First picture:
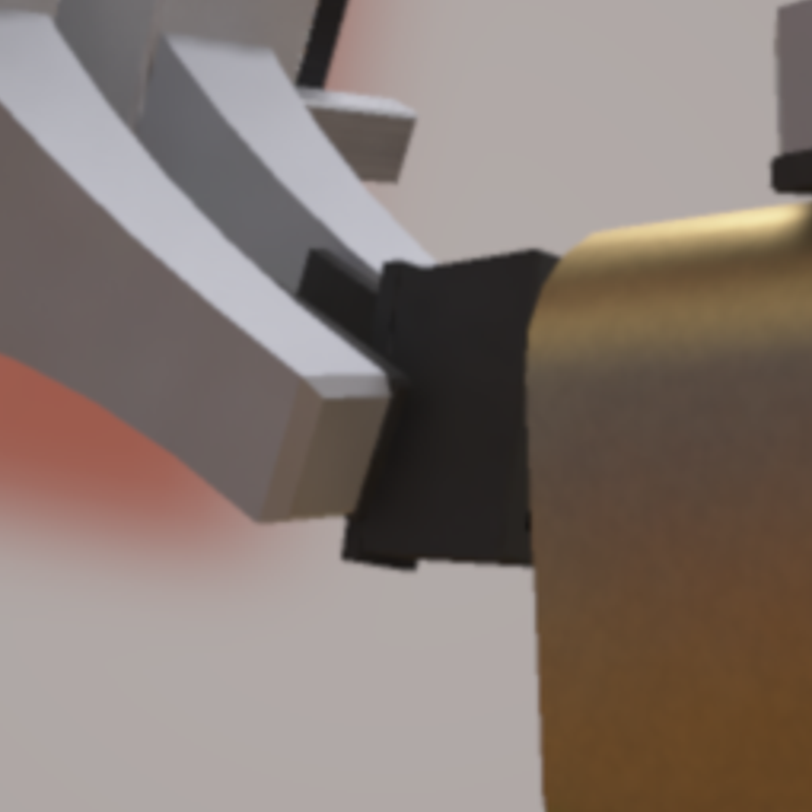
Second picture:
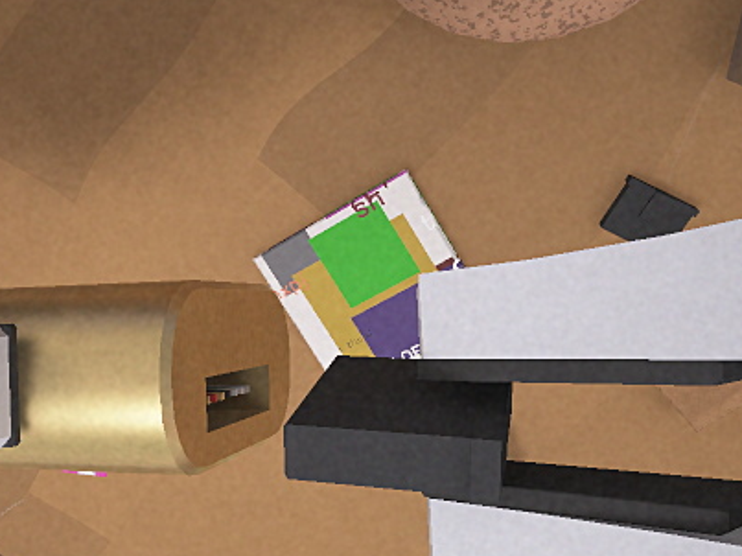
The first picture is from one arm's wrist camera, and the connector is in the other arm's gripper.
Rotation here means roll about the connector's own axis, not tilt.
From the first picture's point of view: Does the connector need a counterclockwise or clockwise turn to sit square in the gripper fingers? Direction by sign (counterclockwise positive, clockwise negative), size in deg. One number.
13
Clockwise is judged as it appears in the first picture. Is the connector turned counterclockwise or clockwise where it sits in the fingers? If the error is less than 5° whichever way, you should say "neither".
Clockwise
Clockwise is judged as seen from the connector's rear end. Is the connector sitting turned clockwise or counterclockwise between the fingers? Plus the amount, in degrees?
13° counterclockwise
